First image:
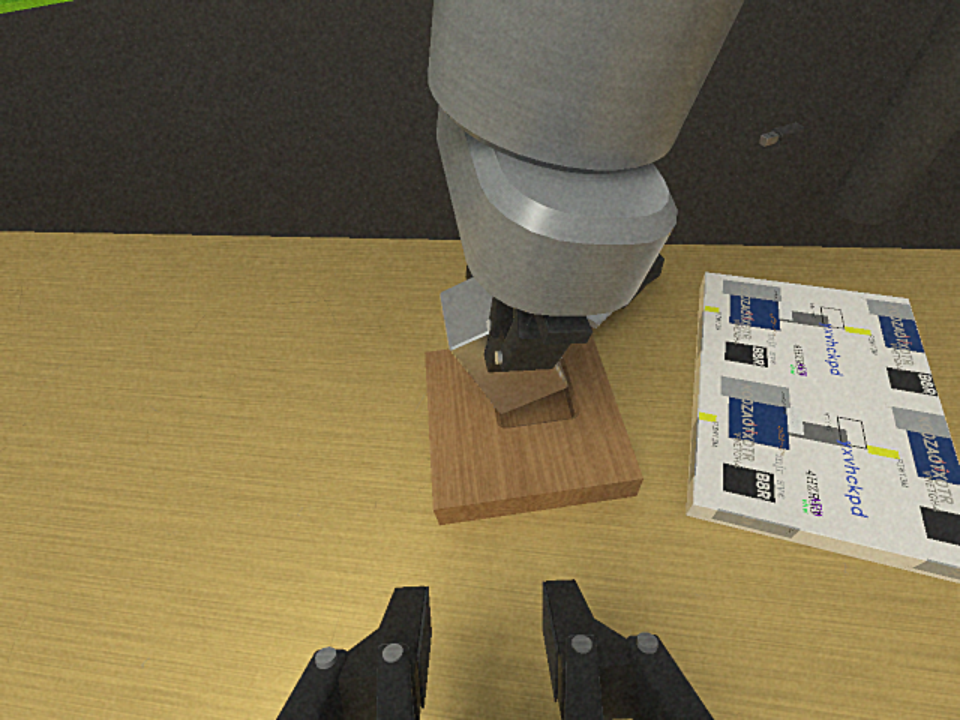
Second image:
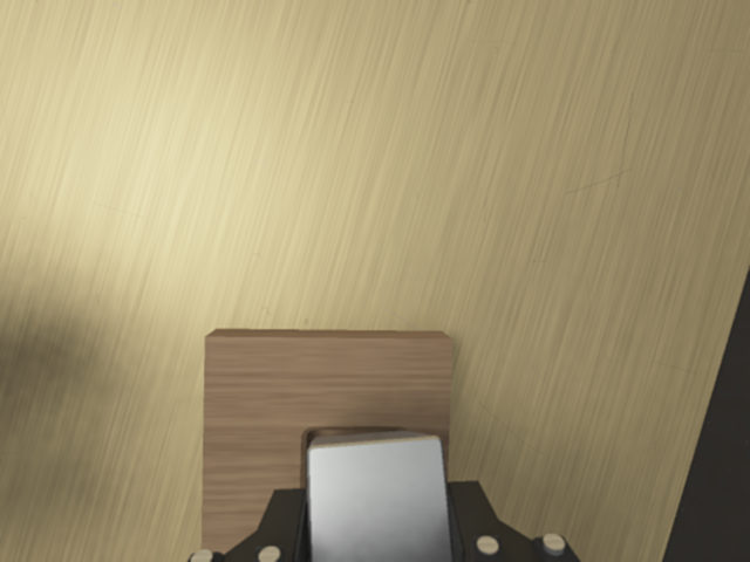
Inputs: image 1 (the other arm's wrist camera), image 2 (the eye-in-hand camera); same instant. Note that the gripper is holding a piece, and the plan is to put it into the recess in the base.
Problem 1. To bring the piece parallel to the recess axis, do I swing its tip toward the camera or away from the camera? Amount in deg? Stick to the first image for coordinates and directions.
3° toward
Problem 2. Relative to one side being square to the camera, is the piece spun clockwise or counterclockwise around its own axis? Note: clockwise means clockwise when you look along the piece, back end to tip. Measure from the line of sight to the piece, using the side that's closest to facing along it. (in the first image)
clockwise
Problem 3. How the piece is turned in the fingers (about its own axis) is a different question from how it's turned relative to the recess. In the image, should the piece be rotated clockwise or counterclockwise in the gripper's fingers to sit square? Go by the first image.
clockwise
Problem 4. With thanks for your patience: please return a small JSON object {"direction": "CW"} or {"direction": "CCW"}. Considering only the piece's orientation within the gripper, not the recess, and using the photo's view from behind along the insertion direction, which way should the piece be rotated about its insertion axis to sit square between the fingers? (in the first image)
{"direction": "CW"}
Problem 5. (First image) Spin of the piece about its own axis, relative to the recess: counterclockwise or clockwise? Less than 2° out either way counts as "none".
counterclockwise
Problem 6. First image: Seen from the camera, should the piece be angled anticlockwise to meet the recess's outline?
No
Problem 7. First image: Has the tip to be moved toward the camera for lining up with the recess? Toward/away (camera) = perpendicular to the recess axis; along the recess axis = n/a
yes
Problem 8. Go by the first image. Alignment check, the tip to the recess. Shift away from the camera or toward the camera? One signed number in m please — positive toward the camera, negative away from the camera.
0.002
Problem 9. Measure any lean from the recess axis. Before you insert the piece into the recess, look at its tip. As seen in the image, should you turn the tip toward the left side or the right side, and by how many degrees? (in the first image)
The left side, 19 degrees
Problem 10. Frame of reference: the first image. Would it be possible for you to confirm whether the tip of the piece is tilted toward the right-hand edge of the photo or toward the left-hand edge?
It is tilted toward the right-hand edge.
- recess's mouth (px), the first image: [532, 390]
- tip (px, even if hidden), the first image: [525, 373]
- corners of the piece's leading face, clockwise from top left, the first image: [488, 361], [548, 335], [567, 386], [501, 413]
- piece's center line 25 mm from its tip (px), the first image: [507, 344]
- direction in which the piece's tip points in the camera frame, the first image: [0.40, 0.55, 0.73]
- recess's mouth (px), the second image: [354, 479]
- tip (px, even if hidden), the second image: [363, 486]
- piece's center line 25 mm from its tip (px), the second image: [369, 497]
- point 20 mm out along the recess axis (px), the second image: [357, 507]
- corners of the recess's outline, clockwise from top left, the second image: [306, 432], [404, 431], [401, 526], [304, 528]
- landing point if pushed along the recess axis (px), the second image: [362, 472]
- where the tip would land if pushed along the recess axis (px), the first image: [526, 386]
